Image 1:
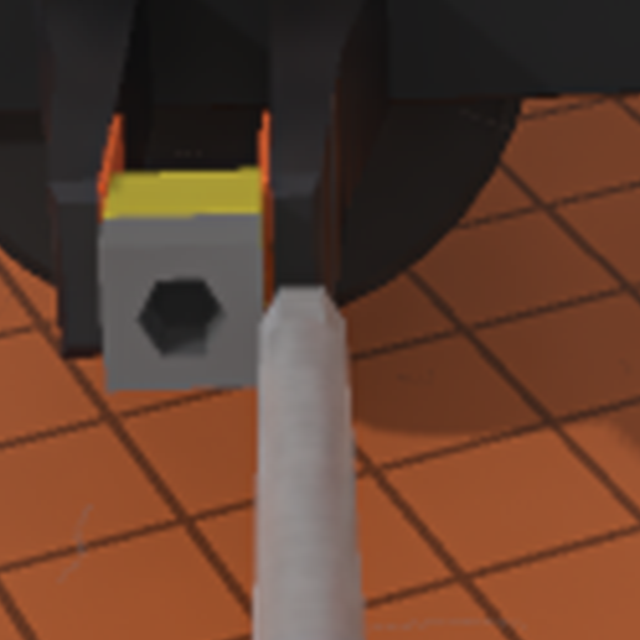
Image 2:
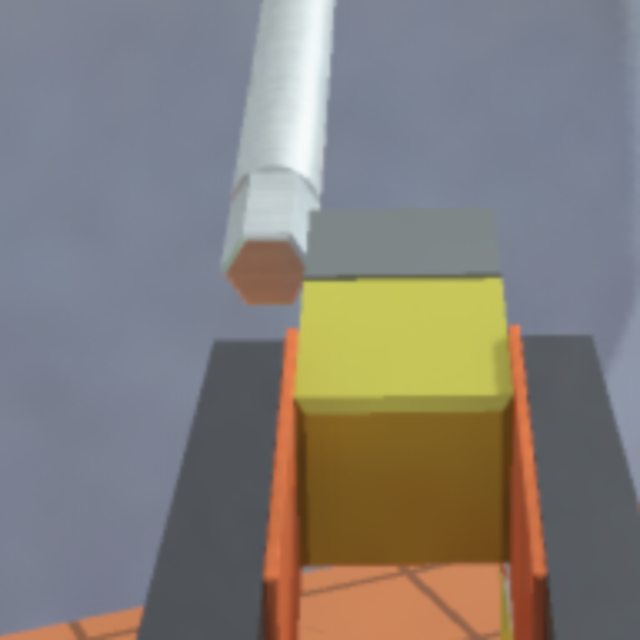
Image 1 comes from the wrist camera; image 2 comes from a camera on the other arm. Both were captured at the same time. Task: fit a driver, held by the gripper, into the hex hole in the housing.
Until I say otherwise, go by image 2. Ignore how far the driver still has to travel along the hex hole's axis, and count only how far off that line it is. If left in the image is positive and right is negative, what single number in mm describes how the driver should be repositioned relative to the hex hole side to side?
-10 mm
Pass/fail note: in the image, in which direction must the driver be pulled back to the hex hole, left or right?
Right
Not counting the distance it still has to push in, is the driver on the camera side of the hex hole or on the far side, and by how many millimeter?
On the far side, 1 mm.
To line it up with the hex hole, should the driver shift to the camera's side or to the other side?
the camera's side
